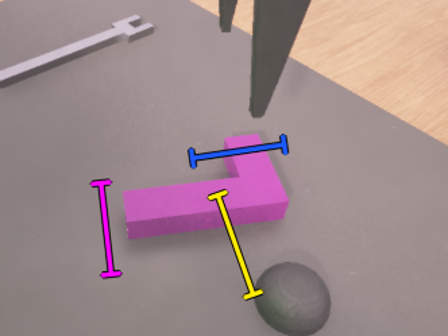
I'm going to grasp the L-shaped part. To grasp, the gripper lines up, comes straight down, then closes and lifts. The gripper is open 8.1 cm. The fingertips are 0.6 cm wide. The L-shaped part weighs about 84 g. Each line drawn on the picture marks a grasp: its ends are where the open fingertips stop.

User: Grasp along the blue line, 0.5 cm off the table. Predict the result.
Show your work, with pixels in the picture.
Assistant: Open fingertips: (192, 158) and (284, 144)
Way in: clear.
The fingers overlap it by 1.6 cm from their tips.
Width at the pads: 2.7 cm
Once gripped, the pads press on it head-on.
Weight: about 84 g
Center of mass: (216, 193), 5.6 cm horizontally from the middle of where it's gripped
The pads can hold that.
Answer: It's held firmly, and lifts cleanly.
